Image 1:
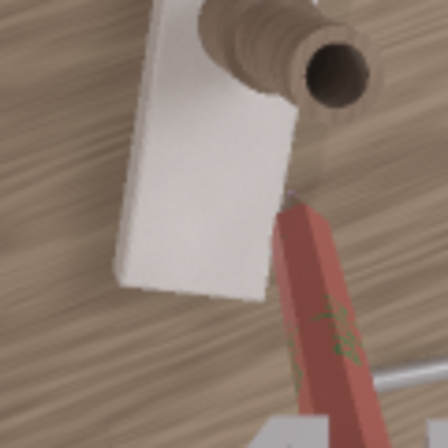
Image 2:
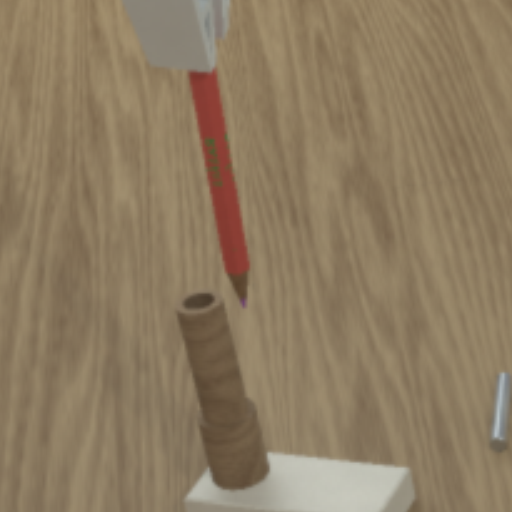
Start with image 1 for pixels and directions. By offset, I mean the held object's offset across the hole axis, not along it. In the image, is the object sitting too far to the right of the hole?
No

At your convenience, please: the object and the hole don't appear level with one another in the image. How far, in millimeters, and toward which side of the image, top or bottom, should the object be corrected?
Toward the top, 17 mm

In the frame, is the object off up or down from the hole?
down

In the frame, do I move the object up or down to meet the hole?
up

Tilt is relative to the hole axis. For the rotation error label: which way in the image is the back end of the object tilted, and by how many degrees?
Left, 9°

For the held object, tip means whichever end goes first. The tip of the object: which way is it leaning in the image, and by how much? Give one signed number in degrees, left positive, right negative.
-9°

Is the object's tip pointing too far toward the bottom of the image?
No

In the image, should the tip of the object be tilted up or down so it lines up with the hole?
down
